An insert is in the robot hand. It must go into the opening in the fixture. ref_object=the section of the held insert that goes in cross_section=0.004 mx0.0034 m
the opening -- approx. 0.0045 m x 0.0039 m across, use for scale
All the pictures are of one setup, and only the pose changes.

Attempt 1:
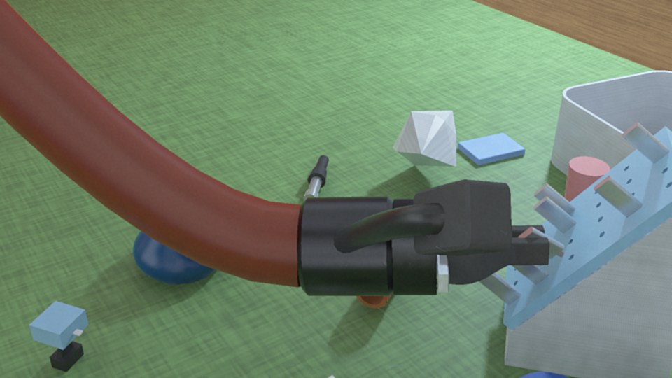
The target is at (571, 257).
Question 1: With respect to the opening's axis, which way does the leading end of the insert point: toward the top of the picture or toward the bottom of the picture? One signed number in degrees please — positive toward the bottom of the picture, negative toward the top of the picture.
-8
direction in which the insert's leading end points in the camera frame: [0.82, 0.43, 0.39]

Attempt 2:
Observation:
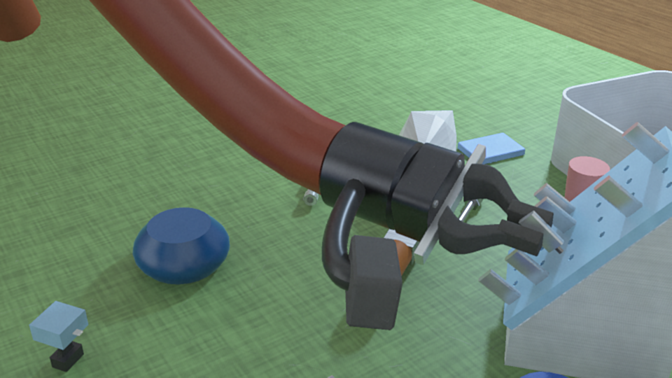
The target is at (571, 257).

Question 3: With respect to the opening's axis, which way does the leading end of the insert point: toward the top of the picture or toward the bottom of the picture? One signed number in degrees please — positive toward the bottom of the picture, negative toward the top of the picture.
6
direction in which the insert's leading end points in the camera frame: [0.71, 0.70, 0.08]

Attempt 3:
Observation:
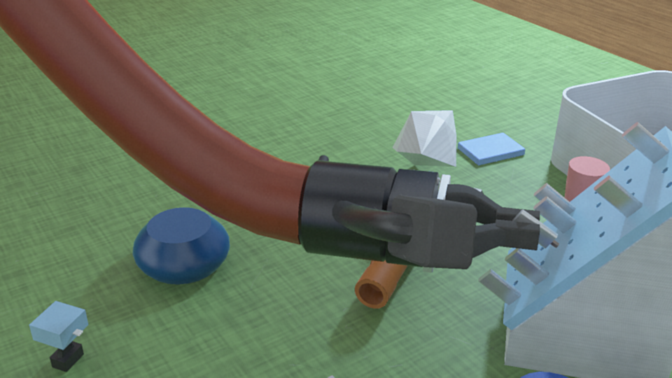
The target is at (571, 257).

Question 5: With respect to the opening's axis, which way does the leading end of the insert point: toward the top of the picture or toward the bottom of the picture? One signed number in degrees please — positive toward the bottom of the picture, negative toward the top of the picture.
-4
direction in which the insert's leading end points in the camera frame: [0.82, 0.58, 0.01]

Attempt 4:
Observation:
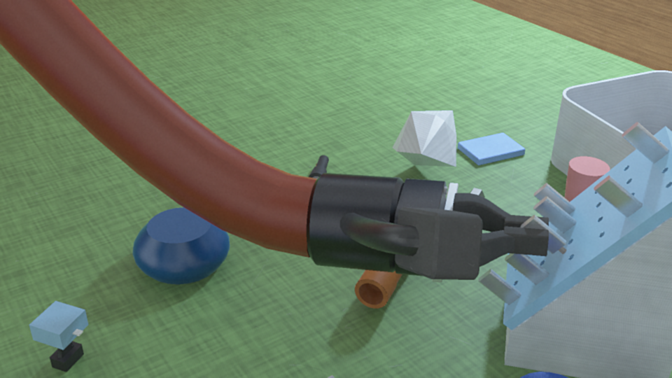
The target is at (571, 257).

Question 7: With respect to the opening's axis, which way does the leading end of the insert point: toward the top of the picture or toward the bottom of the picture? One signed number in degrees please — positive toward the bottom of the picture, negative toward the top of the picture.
0
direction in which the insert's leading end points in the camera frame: [0.78, 0.61, 0.16]

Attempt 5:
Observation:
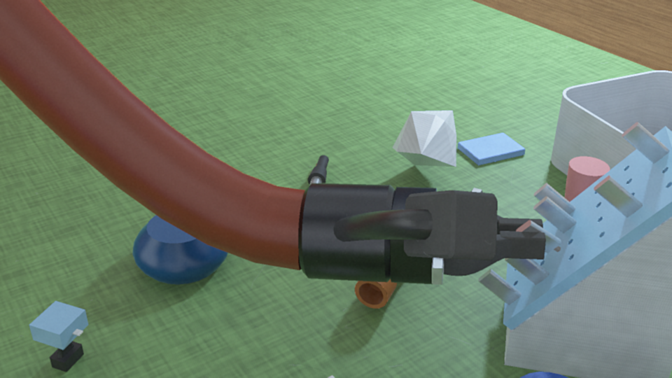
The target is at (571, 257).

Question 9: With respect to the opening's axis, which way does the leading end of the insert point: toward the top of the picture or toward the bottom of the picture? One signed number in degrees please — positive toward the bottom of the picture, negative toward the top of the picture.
-6
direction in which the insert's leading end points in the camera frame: [0.80, 0.46, 0.39]

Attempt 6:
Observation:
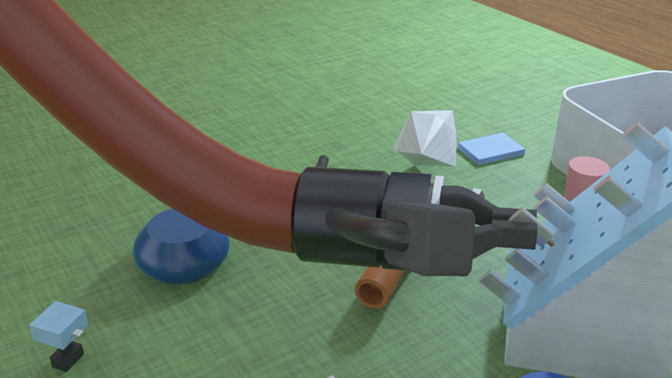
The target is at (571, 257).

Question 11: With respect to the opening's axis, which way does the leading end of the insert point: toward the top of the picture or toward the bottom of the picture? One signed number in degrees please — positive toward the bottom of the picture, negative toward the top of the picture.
0
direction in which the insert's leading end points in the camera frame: [0.78, 0.60, 0.19]

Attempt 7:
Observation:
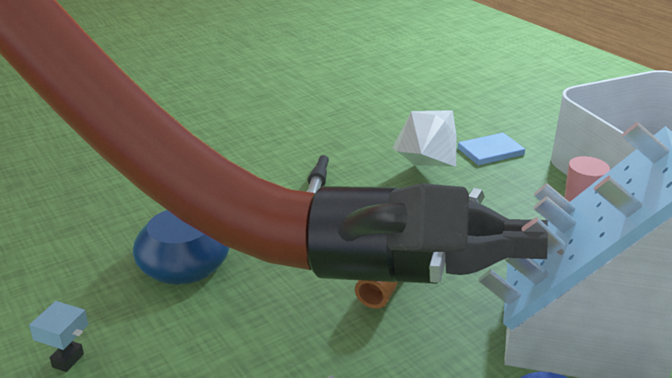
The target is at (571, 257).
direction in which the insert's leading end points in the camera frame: [0.73, 0.59, 0.34]

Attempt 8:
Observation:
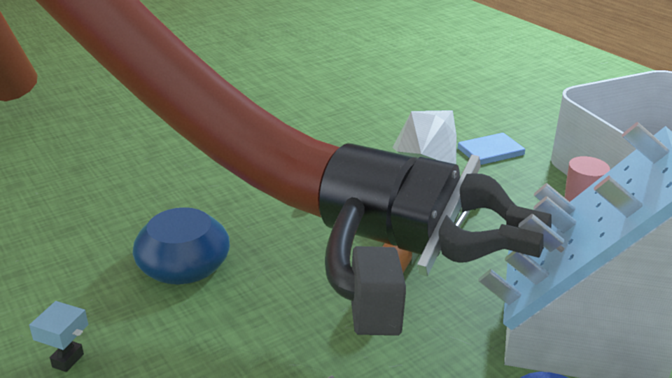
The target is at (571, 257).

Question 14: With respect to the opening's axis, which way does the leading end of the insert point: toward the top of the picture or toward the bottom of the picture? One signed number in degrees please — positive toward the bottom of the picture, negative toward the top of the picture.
0
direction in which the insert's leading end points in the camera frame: [0.78, 0.60, 0.17]
